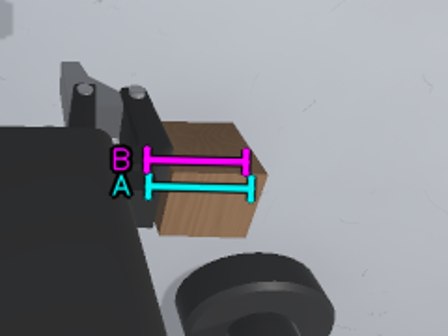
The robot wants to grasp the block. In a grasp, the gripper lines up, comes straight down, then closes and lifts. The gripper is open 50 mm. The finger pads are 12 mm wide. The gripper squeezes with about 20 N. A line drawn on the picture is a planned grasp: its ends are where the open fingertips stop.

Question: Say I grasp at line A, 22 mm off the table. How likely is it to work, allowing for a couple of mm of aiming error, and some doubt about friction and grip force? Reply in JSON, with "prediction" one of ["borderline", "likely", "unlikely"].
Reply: {"prediction": "likely"}
